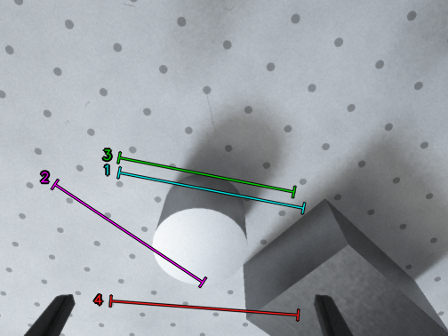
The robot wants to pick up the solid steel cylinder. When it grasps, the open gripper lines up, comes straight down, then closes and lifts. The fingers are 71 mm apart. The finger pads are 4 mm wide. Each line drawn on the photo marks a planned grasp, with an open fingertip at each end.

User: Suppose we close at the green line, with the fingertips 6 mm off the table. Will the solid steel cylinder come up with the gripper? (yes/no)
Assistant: no
